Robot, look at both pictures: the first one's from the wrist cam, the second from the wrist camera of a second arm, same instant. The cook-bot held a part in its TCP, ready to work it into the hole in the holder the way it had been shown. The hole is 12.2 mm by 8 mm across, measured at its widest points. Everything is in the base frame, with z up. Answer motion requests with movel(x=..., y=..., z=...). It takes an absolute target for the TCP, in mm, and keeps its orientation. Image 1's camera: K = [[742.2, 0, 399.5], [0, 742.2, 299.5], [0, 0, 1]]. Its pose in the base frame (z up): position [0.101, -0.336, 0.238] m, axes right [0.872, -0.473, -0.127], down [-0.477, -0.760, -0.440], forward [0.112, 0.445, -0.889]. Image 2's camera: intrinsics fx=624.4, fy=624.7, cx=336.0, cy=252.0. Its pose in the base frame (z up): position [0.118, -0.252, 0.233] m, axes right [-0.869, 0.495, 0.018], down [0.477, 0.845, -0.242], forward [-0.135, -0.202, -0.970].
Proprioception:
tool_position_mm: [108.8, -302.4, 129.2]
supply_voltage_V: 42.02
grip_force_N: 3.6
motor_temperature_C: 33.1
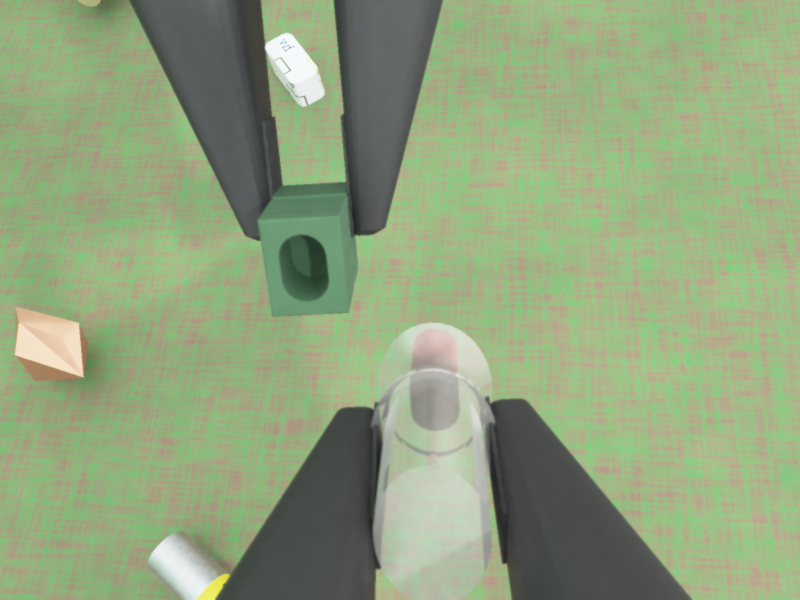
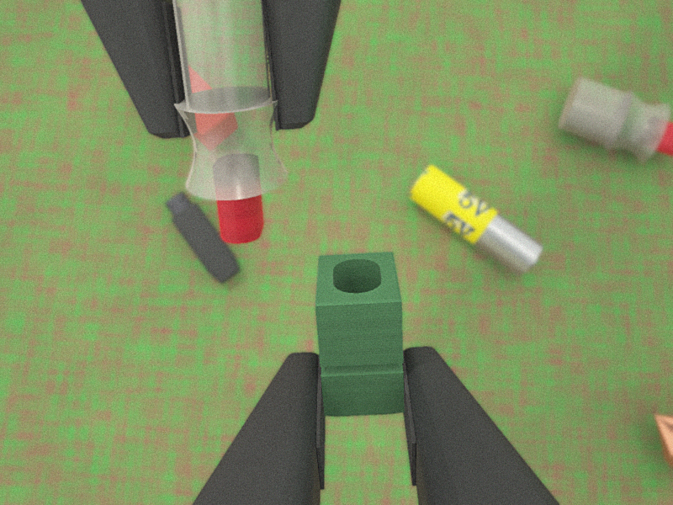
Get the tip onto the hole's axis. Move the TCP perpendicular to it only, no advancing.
movel(x=95.6, y=-283.3, z=143.7)
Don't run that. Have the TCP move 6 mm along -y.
movel(x=108.8, y=-308.4, z=129.2)
